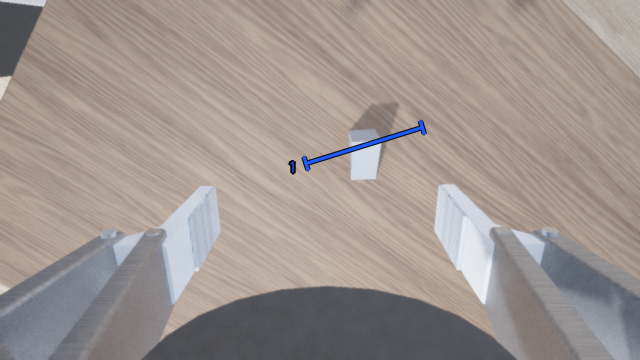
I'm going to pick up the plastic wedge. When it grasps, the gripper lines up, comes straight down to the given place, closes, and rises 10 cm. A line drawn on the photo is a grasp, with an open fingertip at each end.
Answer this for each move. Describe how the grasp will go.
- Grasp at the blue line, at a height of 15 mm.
It's held firmly, and lifts cleanly.
